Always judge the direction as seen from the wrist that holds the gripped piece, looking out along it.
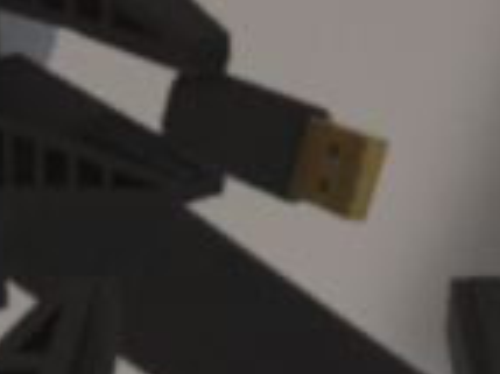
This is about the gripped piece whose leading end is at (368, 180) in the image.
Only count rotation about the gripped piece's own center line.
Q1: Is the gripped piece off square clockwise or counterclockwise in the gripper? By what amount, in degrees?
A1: counterclockwise, 17.9°
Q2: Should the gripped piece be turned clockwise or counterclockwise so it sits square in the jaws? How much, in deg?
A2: clockwise, 17.9°
